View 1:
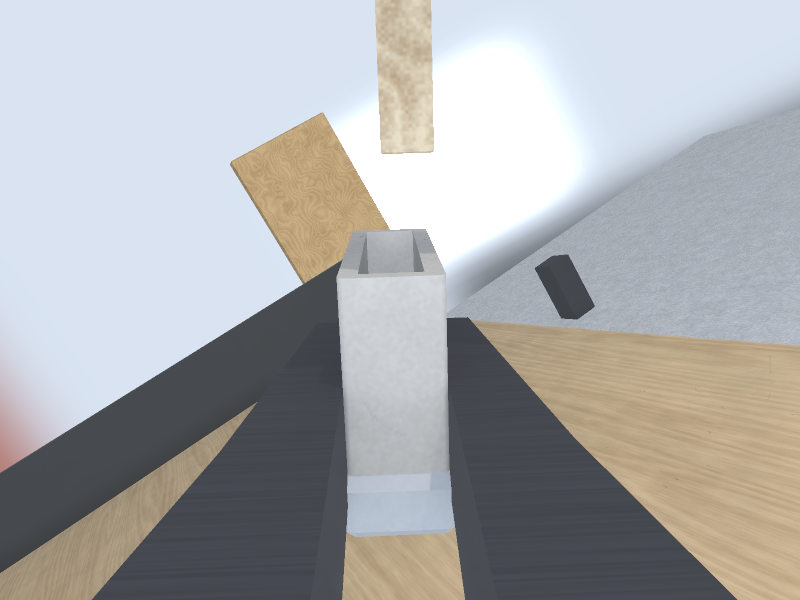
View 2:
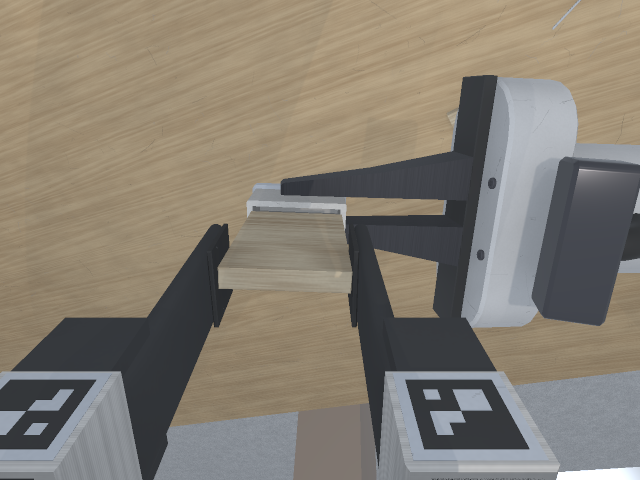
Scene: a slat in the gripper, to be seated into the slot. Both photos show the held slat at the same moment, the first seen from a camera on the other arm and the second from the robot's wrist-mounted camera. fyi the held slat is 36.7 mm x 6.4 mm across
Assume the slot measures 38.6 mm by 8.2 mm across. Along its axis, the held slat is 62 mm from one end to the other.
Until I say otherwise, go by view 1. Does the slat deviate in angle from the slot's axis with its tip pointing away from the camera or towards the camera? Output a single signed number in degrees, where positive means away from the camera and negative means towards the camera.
0
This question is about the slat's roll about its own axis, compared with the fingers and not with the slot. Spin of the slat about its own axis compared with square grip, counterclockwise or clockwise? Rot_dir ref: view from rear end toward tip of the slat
clockwise
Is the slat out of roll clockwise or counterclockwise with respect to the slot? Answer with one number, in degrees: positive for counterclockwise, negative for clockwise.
0
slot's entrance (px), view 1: [390, 248]
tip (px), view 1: [403, 150]
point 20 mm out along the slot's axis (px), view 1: [385, 110]
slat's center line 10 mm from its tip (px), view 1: [401, 78]
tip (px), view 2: [296, 220]
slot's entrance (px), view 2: [296, 216]
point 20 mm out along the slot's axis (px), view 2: [293, 229]
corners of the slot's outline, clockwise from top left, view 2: [252, 206], [340, 209], [339, 227], [252, 224]
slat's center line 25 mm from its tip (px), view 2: [292, 239]
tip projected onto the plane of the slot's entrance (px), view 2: [298, 211]
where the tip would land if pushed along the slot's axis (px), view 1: [406, 248]
